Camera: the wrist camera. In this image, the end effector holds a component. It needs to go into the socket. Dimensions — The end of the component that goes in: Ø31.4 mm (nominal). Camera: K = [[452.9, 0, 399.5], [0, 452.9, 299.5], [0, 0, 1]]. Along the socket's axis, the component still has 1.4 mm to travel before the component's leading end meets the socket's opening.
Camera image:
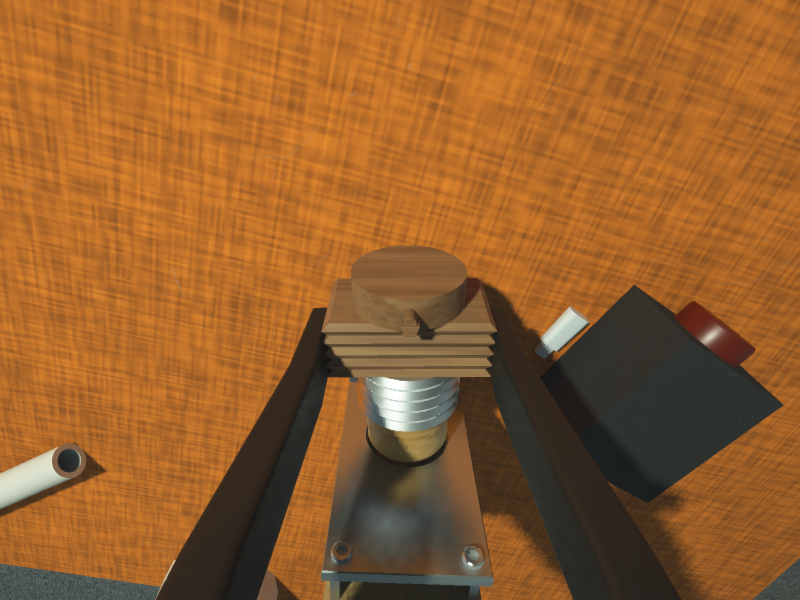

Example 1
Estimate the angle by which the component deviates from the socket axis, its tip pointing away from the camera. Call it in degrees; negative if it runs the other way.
3.3

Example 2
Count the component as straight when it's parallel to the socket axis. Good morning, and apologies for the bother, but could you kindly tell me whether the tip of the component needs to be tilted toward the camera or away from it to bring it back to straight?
Toward

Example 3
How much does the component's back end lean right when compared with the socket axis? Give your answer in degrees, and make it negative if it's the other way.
-3.6

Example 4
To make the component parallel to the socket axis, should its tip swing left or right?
Left
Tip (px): (407, 431)
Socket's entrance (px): (407, 434)
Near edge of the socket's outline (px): (404, 465)
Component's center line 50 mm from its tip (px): (408, 329)
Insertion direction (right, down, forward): [-0.07, 0.88, 0.47]
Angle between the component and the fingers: 90.0 deg
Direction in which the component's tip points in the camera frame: [0.00, 0.85, 0.52]
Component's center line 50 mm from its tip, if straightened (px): (417, 325)
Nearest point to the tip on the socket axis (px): (407, 431)
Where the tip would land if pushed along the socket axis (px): (407, 434)
